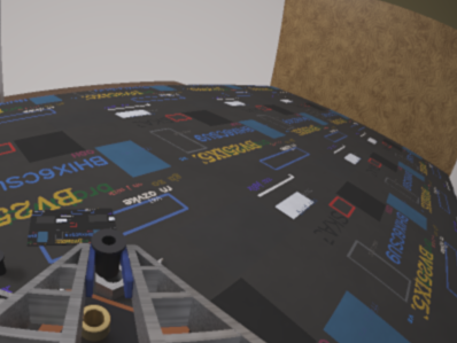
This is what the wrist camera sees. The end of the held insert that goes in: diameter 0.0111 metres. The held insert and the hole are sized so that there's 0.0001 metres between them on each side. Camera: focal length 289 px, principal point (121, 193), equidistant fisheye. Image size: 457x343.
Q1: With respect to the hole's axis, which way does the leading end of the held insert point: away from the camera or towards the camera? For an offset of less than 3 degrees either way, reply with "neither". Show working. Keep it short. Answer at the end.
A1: If it were straight, the held insert would be seen about 41° from end-on
It's seen about 41° from end-on
Its back end leans 41 - 41 = 0°
Answer: neither
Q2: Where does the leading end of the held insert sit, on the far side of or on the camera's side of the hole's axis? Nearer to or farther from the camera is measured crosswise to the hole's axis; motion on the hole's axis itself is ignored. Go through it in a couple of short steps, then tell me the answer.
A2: Leading end at (107, 269), hole at (94, 317)
Gap along the axis ≈ 33.3 mm
Pushed straight in, it lands at (105, 309)
Its miss has a component of 8.7 px away from the camera
Scale that way ≈ 1.52 px/mm
Offset = 8.7 / 1.52 = 5.7 mm
Answer: Far side
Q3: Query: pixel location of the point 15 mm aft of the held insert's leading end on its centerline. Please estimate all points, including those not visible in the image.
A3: (108, 246)
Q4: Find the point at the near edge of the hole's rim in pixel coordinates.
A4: (93, 326)
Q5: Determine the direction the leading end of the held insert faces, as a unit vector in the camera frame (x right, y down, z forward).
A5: [-0.07, 0.83, 0.55]
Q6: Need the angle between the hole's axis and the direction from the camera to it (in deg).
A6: 32 degrees
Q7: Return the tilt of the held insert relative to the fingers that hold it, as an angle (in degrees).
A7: 66 degrees
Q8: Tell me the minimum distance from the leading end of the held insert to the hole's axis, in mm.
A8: 8.3 mm
